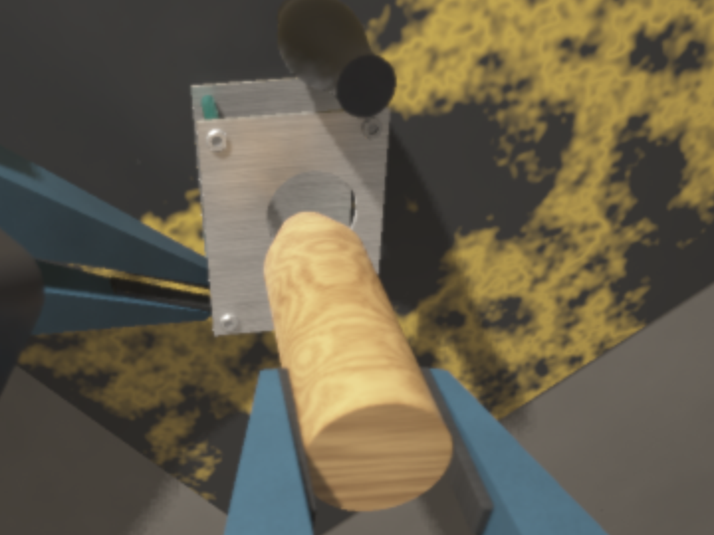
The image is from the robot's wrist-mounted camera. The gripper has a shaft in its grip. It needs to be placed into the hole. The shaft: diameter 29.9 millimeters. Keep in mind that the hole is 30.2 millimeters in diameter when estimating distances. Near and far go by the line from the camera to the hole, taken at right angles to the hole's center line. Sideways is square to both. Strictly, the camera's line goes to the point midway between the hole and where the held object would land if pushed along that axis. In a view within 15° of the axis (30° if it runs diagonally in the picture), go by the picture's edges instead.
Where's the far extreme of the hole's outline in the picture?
[327, 252]

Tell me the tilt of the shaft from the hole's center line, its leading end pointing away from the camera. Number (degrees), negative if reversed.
-1.3

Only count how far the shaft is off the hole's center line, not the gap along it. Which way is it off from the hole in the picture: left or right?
Left

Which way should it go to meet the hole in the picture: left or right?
Right

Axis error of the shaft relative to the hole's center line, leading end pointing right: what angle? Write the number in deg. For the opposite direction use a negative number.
2.4

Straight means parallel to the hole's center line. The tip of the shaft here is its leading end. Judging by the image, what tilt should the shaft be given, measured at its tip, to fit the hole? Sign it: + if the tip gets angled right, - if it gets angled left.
-2.4°

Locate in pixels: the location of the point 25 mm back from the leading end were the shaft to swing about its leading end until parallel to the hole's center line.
[322, 276]

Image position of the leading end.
[306, 238]

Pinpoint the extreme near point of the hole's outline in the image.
[294, 175]

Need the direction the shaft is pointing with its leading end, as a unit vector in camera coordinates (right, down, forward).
[-0.07, -0.58, 0.81]

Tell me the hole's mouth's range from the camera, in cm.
23.3 cm

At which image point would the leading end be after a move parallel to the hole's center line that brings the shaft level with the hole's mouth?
[297, 217]

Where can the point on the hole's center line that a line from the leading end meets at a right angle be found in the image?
[321, 236]

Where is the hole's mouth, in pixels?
[312, 215]

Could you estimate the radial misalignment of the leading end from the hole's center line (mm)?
5
